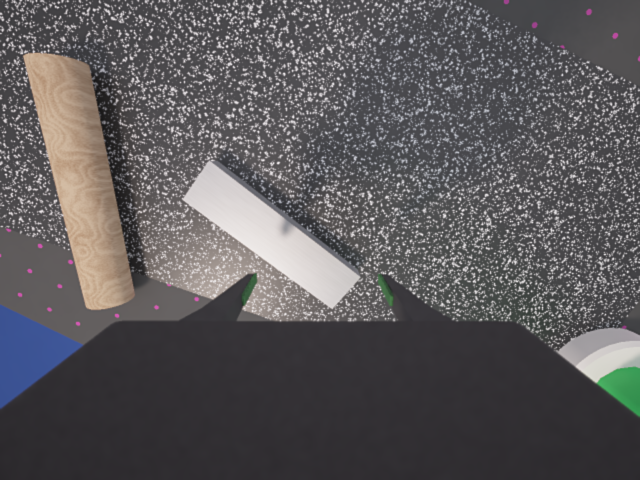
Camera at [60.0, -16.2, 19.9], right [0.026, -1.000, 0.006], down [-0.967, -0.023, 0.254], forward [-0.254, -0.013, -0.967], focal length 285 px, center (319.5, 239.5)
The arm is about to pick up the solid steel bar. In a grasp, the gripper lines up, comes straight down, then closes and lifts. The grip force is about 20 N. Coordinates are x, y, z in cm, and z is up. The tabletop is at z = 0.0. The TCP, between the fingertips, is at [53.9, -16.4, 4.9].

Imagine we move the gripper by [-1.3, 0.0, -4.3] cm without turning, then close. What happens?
It swings in the fingers, since they grip too far from its center of mass.

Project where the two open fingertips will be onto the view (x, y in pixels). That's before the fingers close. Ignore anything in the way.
[270, 271] and [364, 271]
